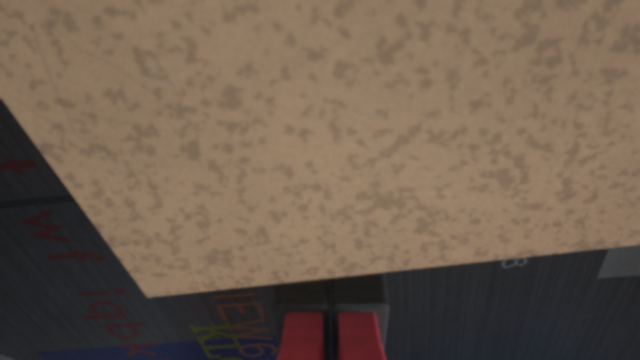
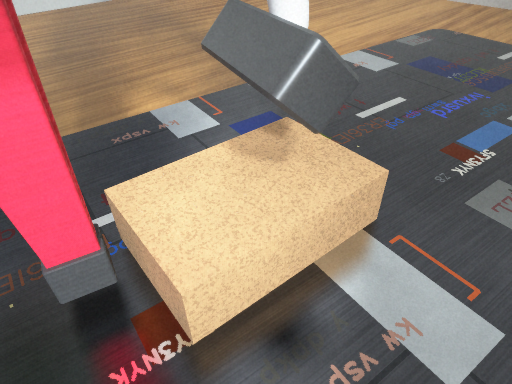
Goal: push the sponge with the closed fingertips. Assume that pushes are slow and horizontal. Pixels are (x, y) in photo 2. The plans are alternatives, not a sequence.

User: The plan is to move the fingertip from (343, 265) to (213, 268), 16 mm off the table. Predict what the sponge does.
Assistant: It slides, and turns clockwise by about 20° (seen from above).

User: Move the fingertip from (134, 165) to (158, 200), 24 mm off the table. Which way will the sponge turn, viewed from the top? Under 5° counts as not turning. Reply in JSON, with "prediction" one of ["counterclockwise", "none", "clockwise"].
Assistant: {"prediction": "counterclockwise"}

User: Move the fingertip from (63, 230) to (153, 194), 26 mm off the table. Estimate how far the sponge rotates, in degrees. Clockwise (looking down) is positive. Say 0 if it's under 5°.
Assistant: 11

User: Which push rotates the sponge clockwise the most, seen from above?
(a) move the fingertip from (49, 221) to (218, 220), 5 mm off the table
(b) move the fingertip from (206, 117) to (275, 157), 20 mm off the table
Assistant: (b)

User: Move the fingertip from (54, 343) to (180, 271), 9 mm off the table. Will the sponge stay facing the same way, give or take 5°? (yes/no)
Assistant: yes

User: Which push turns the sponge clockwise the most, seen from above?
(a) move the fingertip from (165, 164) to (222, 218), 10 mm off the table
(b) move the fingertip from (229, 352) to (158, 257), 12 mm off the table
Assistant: (b)

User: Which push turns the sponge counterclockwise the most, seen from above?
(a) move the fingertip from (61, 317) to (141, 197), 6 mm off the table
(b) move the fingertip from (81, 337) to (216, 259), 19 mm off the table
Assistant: (b)
